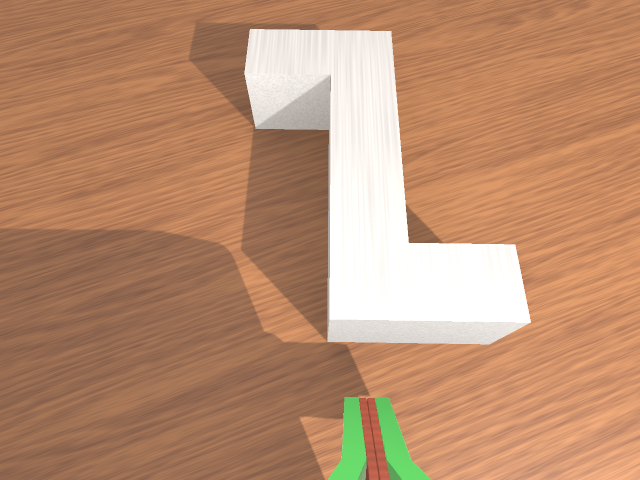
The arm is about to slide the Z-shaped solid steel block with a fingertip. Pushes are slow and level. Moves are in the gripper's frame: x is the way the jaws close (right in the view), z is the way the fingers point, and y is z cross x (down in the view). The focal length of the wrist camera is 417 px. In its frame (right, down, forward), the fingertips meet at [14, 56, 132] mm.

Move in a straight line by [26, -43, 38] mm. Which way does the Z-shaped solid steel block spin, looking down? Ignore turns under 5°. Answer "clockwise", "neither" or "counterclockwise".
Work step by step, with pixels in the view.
The push goes from [365, 416] to [430, 251].
In the view, it goes mostly up.
The center of mass is at [361, 175]. Projected to the push's height, it's at [359, 184].
The push's line passes right of the center of mass.
Pushing up, right of the center of mass, turns it counterclockwise.
Answer: counterclockwise

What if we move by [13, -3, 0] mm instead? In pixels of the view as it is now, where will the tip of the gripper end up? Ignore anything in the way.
[408, 409]
